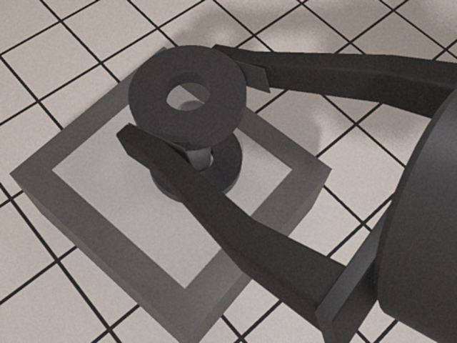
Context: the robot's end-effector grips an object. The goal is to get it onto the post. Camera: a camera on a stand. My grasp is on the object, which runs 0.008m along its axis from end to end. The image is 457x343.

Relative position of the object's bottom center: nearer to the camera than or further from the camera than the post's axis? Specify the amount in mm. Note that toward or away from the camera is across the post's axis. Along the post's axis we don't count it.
1 mm nearer
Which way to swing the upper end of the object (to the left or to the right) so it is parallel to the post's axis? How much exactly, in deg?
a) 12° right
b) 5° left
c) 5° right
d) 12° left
c
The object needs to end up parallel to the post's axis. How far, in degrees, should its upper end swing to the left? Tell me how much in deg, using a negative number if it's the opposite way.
-5
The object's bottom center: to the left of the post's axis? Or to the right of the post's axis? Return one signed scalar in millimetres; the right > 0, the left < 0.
-2
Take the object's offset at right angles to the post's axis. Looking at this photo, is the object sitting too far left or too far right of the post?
It's sitting too far left.
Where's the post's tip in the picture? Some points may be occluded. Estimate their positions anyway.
(193, 112)
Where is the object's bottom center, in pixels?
(189, 101)
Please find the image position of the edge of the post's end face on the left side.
(179, 112)
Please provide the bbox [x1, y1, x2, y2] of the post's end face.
[179, 100, 207, 123]
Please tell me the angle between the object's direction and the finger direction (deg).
70
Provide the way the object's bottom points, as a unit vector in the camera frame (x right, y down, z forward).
[0.04, 0.45, 0.89]
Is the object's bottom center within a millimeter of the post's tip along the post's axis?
No
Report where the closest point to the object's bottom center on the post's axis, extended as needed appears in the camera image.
(193, 100)
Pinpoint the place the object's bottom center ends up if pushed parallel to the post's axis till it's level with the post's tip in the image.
(189, 113)
